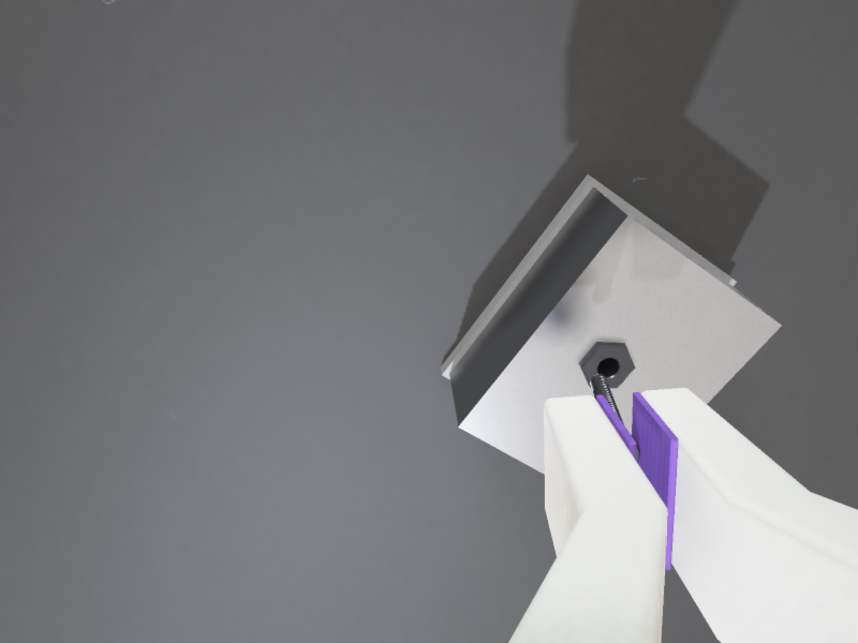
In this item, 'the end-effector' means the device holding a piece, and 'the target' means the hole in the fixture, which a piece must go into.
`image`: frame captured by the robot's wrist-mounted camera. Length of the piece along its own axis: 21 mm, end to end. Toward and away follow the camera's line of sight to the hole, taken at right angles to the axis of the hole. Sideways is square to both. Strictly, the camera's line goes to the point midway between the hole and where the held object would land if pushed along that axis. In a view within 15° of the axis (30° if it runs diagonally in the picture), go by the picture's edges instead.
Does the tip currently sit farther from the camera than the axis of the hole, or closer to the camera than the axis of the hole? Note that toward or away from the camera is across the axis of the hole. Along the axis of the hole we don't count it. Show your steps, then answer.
Tip at (598, 381), hole at (608, 368)
Gap along the axis ≈ 11.2 mm
Pushed straight in, it lands at (581, 351)
Its miss has a component of 27.6 px closer to the camera
Scale that way ≈ 4.47 px/mm
Offset = 27.6 / 4.47 = 6.2 mm
Answer: Closer
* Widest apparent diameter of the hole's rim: 22 px
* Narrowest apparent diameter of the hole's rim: 18 px
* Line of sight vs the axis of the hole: 34°
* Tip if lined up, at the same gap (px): (627, 398)
